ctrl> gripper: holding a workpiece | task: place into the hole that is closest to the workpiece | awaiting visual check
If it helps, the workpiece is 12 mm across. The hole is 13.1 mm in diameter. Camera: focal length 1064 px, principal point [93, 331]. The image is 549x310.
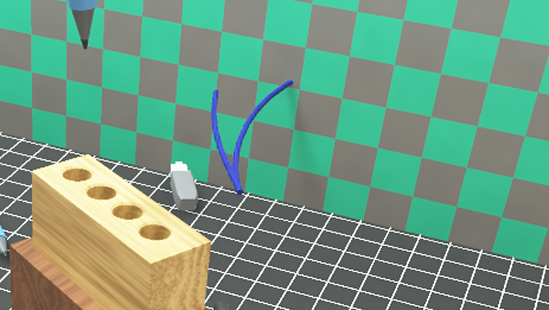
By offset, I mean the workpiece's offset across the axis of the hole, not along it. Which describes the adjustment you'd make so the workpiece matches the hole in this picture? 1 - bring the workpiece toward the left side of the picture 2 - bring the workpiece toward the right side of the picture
1

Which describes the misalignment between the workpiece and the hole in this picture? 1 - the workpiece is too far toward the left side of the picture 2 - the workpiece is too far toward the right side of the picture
2

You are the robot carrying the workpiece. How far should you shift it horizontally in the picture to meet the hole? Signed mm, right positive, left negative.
-3 mm

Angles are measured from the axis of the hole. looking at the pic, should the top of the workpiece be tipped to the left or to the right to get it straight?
right

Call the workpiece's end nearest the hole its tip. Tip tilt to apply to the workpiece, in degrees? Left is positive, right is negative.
+4.2°

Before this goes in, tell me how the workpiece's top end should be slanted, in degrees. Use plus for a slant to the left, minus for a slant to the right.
-4.2°
